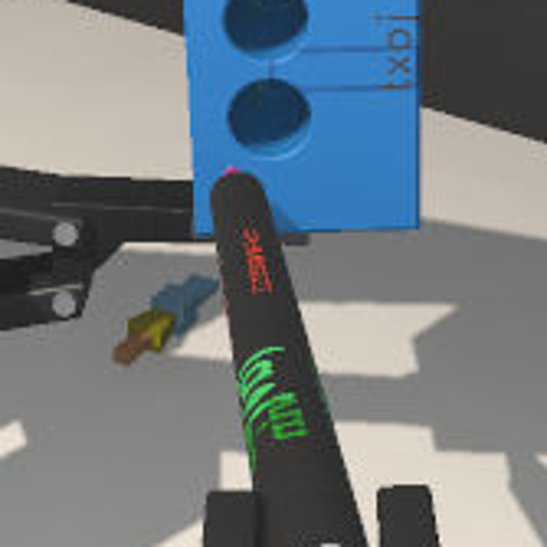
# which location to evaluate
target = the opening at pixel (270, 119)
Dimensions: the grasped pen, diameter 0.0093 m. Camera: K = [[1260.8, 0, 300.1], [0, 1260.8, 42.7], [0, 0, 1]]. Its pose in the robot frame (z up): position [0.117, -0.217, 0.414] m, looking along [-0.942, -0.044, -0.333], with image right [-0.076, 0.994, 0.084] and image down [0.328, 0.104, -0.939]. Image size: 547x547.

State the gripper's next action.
Tilt the grasped pen's tail end 6 deg to the left and 6 deg further from the camera, pivoting on its leading end. Move the grasped pen 6.0 mm to the right and 9.6 mm nearer to the camera. Then push it straight in.
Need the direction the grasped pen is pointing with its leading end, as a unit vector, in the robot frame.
[-0.97, -0.18, -0.15]
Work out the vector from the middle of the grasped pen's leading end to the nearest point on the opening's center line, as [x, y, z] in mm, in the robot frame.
[-1.0, 6.2, 9.5]
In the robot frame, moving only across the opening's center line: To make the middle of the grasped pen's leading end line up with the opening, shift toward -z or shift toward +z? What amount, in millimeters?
+z, 9.5 mm
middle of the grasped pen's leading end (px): (231, 168)
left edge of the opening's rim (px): (229, 115)
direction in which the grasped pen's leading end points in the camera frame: [-0.12, -0.20, 0.97]
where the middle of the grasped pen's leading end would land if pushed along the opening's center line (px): (231, 167)
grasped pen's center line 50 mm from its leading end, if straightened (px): (212, 304)
